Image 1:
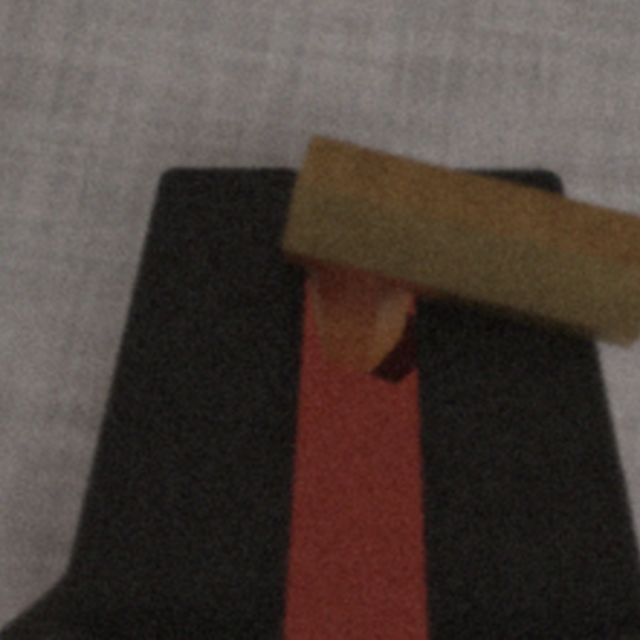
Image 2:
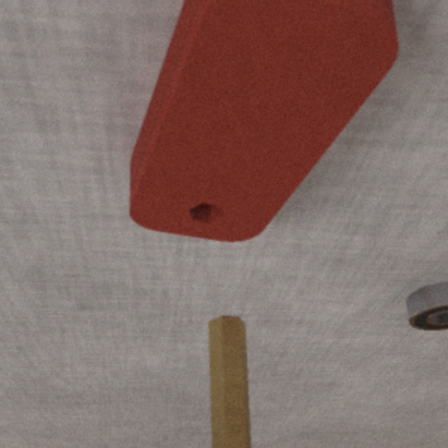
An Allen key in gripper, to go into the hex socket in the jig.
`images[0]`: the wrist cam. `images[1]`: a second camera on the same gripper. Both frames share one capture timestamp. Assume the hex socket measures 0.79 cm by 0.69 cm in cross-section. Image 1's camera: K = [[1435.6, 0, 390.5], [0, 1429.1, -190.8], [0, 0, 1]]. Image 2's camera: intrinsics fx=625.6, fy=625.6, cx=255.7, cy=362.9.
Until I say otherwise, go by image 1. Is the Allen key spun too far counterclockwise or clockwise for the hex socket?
Counterclockwise

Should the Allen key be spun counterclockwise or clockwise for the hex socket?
Clockwise

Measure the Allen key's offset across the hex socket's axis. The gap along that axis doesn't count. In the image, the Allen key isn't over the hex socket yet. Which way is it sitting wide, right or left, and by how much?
Left, 3.4 mm

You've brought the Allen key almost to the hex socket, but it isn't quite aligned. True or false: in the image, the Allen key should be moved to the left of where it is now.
False

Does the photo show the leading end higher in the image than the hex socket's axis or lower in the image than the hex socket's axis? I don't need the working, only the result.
lower

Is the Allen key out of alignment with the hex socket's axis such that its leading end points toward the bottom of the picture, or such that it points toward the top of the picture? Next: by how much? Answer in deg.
0 deg

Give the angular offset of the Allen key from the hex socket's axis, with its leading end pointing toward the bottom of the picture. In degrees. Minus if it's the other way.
0

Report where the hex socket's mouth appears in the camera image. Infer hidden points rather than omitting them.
(389, 343)

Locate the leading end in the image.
(357, 328)

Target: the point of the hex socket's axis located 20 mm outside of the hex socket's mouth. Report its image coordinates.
(395, 313)

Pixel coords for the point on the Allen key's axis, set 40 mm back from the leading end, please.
(361, 231)

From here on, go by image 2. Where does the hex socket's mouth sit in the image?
(206, 213)

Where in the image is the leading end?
(227, 321)

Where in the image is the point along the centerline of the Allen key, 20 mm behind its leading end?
(230, 422)

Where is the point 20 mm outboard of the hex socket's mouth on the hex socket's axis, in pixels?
(209, 302)

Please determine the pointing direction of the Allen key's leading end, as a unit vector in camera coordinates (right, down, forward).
[-0.05, -0.95, 0.31]

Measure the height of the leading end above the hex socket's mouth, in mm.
25.0 mm

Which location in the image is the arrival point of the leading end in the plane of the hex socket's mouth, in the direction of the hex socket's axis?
(222, 207)

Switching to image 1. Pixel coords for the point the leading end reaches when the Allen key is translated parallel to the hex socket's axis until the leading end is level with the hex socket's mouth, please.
(355, 364)
